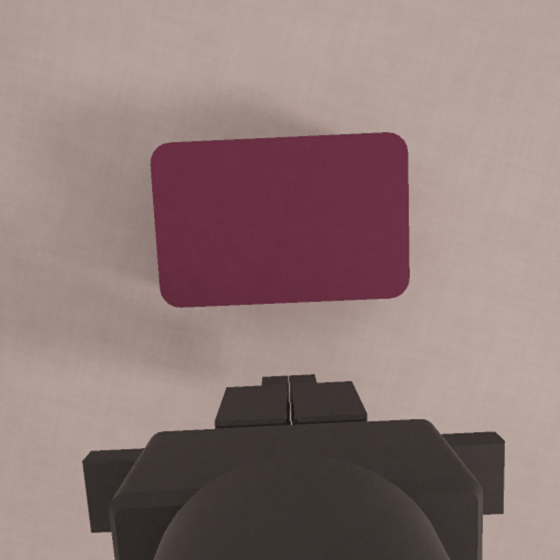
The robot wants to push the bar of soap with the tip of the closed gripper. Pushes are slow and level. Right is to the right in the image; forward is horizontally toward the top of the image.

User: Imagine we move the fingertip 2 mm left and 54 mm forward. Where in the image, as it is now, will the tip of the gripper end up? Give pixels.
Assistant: (284, 267)

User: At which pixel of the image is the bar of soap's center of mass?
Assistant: (281, 223)

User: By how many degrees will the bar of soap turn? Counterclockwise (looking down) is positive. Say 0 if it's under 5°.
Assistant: 0
